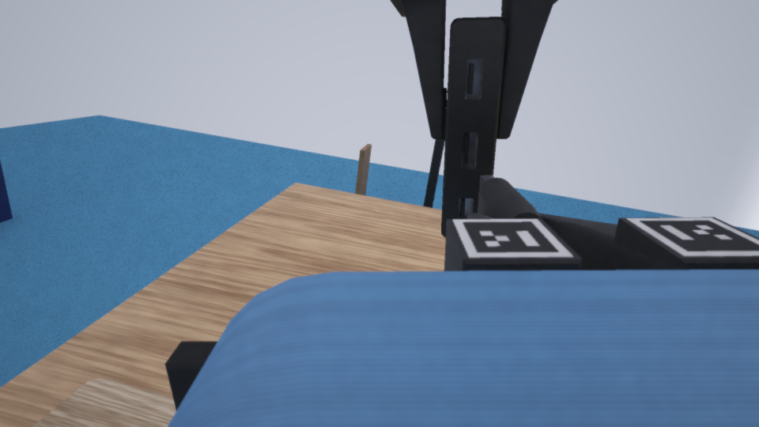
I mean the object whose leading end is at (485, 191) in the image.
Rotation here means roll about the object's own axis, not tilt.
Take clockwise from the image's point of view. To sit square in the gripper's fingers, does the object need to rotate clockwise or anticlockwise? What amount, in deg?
0.0 deg
